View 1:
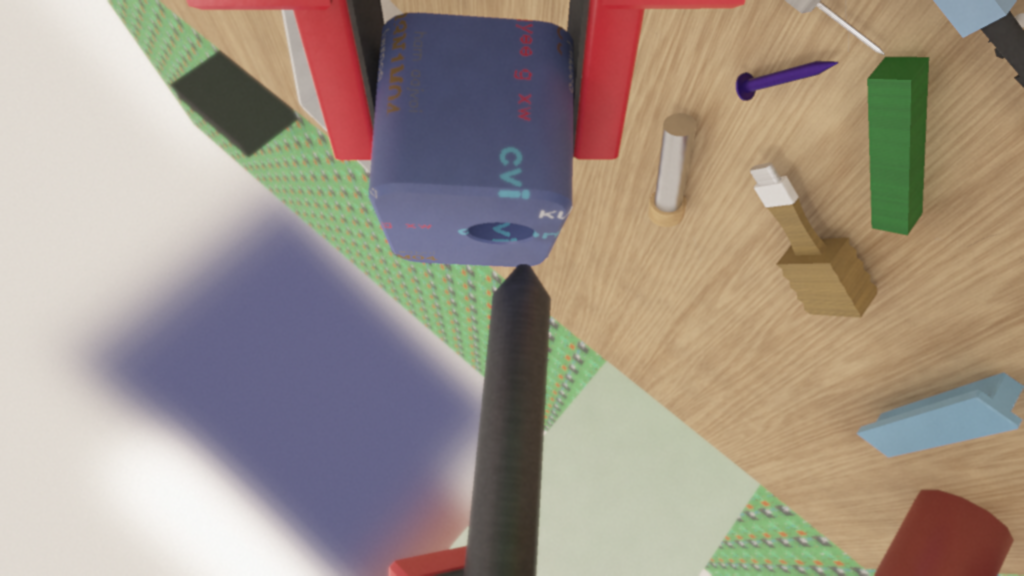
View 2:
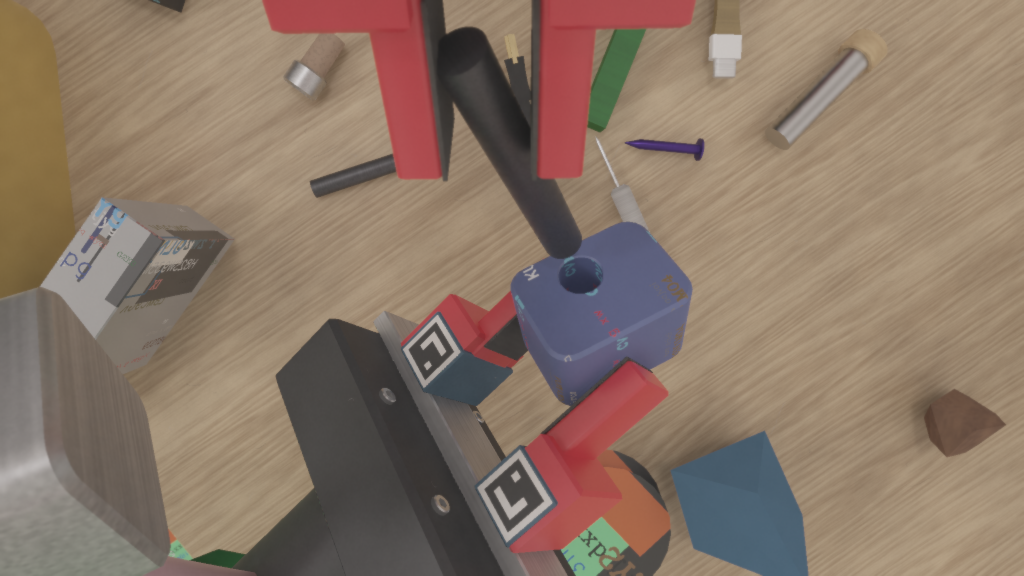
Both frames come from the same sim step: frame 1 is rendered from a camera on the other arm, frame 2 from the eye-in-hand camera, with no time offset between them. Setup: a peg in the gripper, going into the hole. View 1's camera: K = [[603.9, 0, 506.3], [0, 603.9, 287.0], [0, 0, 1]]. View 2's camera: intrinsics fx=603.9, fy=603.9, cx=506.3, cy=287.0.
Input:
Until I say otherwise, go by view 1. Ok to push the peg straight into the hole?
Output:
Not yet. Tilt the peg's tail end 3 degrees right and 14 degrees farther from the camera, pivoting on its tip. Move the peg 3.8 mm left. Then push it straight in.
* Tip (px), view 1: x=524, y=267
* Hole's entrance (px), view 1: x=501, y=234
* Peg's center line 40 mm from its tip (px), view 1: x=502, y=545
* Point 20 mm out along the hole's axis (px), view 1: x=496, y=360
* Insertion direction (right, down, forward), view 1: [0.03, -0.97, 0.22]
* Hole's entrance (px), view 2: x=580, y=274
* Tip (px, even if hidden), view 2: x=568, y=251
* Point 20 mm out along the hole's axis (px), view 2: x=576, y=220
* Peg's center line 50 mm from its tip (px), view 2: x=496, y=120
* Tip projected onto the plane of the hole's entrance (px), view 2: x=570, y=265
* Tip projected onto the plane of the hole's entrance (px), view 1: x=524, y=233
